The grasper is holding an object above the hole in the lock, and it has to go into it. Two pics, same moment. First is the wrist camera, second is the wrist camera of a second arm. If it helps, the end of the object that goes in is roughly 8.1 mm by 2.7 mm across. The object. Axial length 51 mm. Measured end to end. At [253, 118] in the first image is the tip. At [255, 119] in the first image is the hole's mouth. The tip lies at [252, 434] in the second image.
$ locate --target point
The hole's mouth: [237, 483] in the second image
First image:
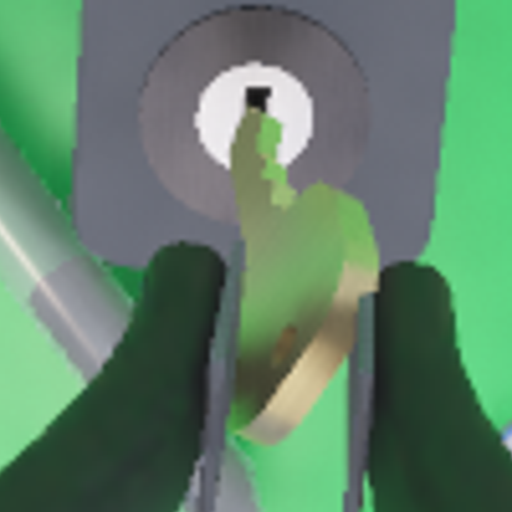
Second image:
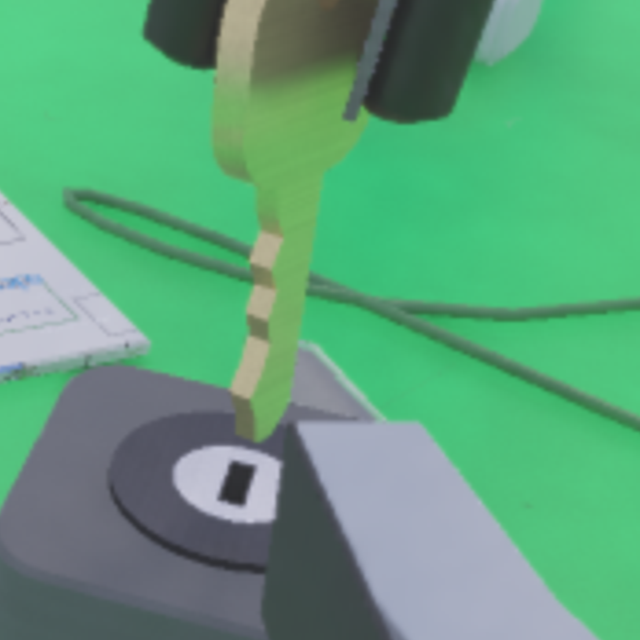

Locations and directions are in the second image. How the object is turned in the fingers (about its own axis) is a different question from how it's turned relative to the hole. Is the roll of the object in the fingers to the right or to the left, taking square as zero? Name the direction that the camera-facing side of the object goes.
Left
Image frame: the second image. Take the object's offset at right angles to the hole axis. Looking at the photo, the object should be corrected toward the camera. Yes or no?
No
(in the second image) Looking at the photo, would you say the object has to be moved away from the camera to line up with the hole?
Yes
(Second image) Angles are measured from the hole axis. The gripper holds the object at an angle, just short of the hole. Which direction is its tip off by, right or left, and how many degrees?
Right, 5 degrees
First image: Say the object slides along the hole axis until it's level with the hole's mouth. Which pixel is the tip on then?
[252, 90]
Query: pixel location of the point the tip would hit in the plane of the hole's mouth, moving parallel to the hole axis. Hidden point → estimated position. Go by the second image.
[236, 503]
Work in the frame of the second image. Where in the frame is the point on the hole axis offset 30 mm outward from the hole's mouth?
[294, 243]
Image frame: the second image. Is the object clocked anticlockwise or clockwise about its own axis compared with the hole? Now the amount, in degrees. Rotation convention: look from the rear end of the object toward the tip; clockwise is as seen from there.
27° clockwise
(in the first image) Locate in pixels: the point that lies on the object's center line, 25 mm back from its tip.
[276, 230]
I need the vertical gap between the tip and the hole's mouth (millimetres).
9
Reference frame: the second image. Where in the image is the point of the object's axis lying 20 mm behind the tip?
[277, 257]
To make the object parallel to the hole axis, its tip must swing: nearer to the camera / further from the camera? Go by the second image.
Further
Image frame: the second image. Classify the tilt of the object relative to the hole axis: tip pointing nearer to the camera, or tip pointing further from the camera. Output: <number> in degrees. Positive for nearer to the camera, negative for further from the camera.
6
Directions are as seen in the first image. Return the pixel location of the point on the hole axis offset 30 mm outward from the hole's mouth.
[258, 223]
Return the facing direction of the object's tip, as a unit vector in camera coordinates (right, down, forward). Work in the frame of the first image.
[-0.13, -0.35, 0.93]
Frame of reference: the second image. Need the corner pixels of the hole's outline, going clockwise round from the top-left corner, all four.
[230, 459], [257, 466], [244, 508], [215, 501]
